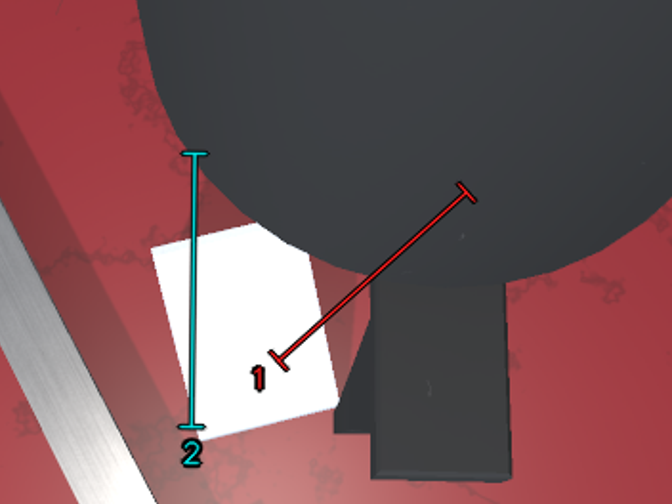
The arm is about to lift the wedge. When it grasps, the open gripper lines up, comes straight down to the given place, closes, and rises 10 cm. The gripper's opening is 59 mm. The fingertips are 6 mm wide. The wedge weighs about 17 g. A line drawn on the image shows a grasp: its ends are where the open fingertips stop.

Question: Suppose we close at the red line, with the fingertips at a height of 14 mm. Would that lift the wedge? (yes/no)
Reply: no
